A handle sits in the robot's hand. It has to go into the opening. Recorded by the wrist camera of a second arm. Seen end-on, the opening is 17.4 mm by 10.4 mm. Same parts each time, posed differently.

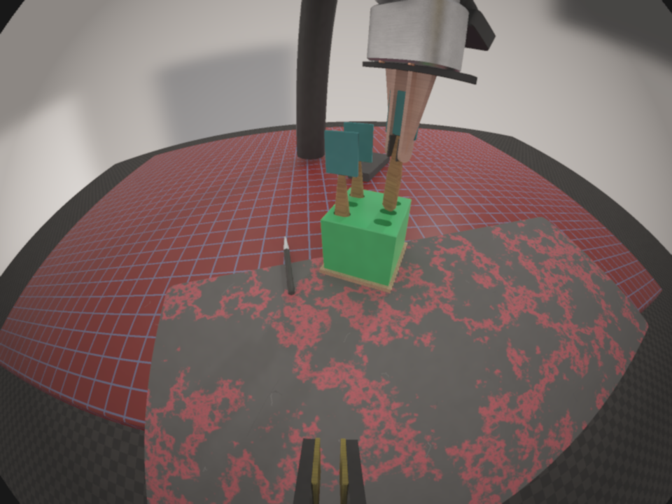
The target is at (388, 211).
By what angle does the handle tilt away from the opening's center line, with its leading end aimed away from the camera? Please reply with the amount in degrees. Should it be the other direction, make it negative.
1
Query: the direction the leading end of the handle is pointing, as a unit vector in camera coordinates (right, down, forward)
[-0.05, 0.75, 0.66]
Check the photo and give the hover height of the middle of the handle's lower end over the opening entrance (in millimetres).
1.0

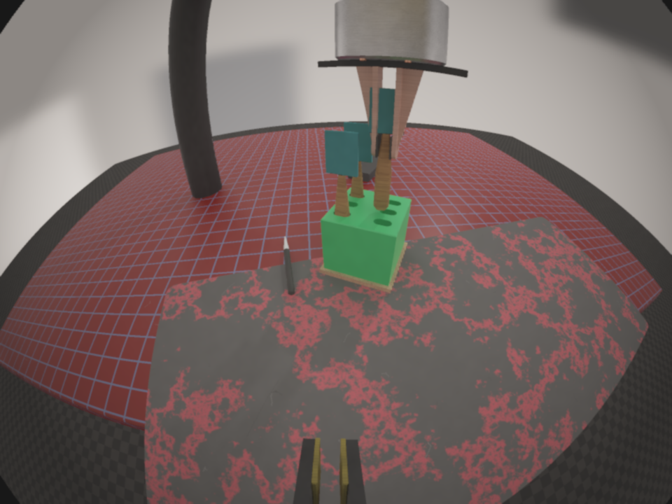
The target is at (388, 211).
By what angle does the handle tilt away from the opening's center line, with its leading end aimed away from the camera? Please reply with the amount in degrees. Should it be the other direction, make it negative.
0
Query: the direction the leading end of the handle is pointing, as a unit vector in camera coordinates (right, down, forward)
[0.00, 0.76, 0.65]
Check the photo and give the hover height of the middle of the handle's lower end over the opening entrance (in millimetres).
2.5

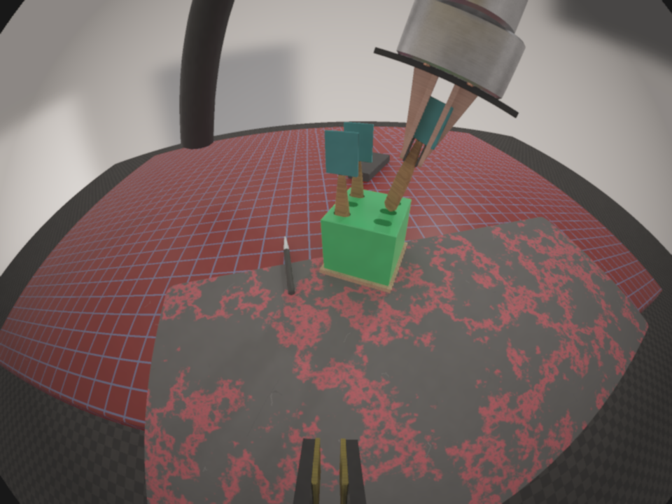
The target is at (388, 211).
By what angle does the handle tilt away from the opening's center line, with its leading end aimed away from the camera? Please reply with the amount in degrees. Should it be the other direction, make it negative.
4
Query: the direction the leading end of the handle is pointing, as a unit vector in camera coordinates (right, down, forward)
[-0.25, 0.66, 0.71]
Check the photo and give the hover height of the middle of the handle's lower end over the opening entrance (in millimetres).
2.6

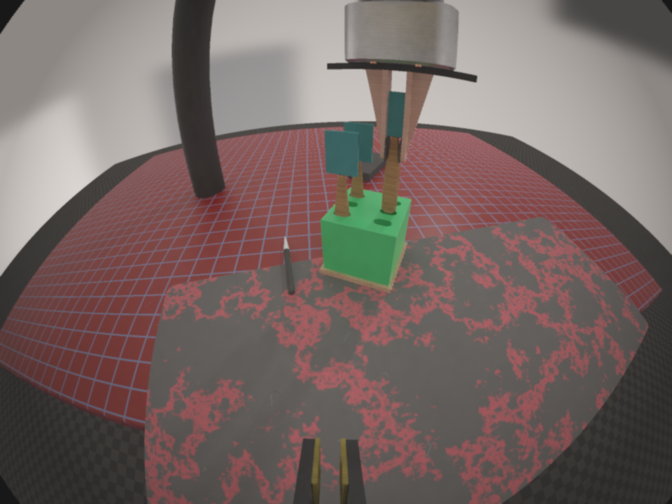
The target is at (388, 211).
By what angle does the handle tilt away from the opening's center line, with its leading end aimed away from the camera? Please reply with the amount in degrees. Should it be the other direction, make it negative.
0
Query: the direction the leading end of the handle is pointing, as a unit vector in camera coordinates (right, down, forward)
[0.00, 0.76, 0.65]
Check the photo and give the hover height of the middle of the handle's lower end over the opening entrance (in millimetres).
0.1

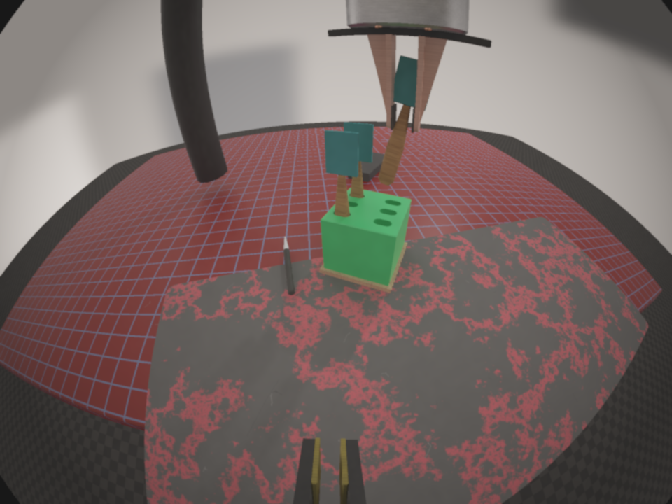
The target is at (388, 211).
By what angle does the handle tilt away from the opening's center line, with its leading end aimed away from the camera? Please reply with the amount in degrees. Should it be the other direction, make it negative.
3
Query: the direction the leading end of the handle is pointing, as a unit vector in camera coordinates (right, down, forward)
[-0.16, 0.70, 0.69]
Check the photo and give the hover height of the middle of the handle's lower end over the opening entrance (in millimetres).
30.8

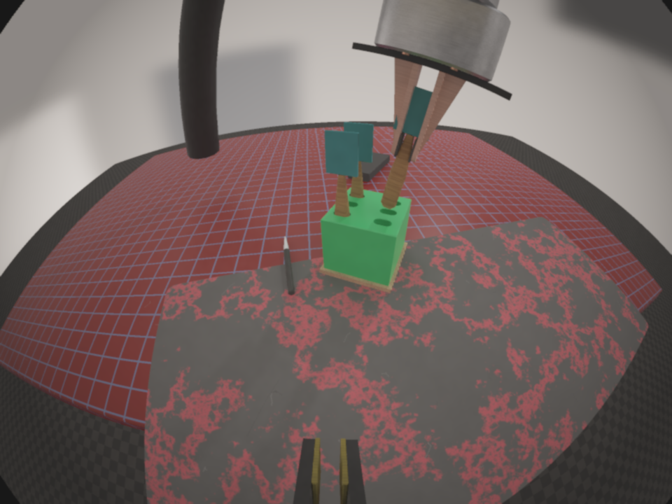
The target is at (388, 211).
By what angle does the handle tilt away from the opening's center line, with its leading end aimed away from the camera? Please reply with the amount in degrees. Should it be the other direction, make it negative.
6
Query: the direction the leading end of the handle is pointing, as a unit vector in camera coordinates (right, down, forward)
[-0.15, 0.66, 0.73]
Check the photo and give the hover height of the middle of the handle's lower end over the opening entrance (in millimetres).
7.9

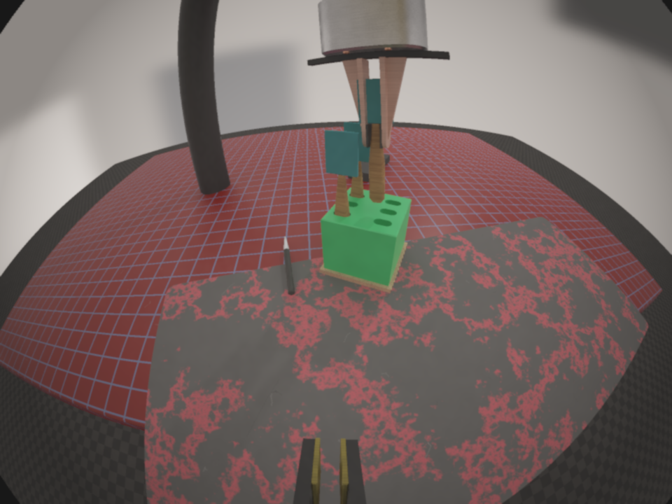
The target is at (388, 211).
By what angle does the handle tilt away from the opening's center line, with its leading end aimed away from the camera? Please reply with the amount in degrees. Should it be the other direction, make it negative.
-3
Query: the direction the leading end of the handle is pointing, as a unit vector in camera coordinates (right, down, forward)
[0.06, 0.80, 0.59]
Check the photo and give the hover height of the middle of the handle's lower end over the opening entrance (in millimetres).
10.5
